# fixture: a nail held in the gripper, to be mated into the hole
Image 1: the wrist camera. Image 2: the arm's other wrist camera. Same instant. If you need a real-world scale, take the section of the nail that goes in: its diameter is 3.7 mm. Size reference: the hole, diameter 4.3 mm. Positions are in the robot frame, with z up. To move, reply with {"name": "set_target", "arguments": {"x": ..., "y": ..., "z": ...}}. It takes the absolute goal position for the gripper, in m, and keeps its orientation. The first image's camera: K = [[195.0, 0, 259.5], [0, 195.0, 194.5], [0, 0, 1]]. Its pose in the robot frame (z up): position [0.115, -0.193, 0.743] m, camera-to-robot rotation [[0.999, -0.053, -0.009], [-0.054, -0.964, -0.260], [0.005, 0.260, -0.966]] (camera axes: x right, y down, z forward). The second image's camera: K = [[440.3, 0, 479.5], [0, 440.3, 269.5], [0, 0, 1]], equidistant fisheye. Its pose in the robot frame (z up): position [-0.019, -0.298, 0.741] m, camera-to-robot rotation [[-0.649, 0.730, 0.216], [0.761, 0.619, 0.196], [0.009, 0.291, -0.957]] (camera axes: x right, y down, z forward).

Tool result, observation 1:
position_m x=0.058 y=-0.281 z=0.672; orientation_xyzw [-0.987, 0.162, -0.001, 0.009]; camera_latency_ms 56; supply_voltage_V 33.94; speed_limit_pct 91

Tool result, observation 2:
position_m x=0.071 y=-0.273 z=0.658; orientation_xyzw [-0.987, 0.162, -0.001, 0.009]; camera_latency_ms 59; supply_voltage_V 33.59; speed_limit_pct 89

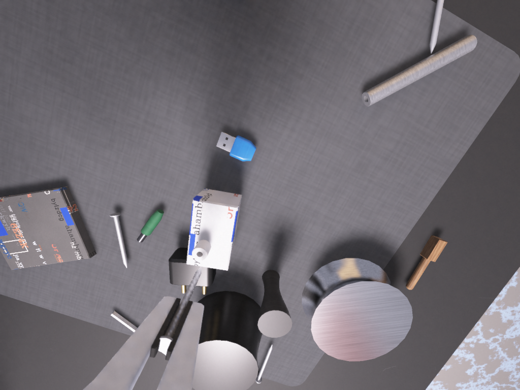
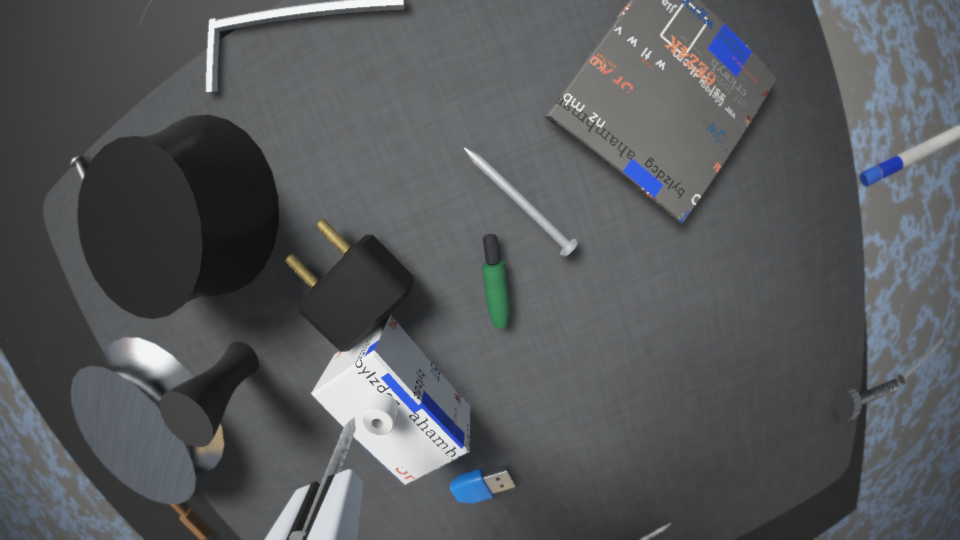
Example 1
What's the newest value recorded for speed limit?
89%

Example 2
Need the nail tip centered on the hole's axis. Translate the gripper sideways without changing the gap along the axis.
{"name": "set_target", "arguments": {"x": 0.070, "y": -0.265, "z": 0.658}}
